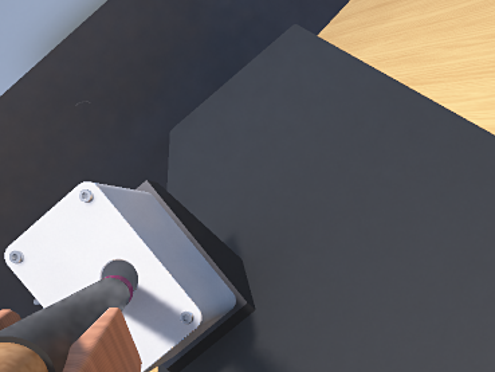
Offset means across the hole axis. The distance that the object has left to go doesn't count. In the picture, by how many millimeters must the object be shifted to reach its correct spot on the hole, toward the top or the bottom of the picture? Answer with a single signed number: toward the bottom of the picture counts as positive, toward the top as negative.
-4.5 mm
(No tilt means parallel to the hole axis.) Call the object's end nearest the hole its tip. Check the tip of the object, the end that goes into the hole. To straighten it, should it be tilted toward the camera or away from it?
Toward the camera
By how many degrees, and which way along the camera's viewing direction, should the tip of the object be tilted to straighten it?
22° toward the camera
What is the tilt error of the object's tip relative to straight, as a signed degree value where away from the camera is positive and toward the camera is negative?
+22°
